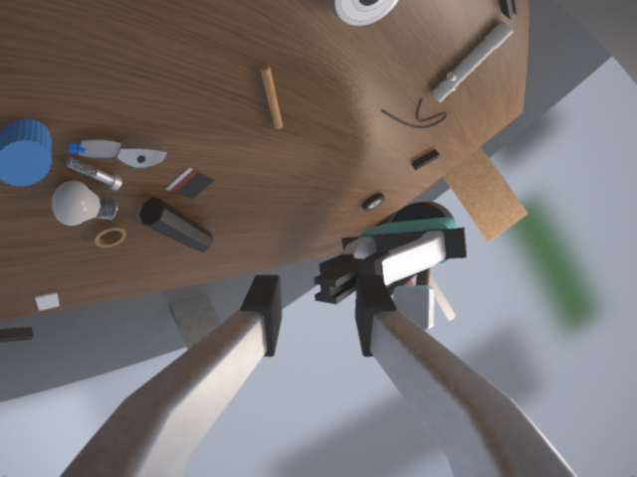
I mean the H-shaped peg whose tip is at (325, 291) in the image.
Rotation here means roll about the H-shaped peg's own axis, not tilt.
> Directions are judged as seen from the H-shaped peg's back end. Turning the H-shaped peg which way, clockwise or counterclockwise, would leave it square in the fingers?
clockwise
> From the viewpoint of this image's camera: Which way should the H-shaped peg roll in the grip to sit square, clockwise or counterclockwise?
counterclockwise
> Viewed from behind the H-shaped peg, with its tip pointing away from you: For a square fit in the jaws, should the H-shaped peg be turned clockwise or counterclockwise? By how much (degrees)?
8° clockwise
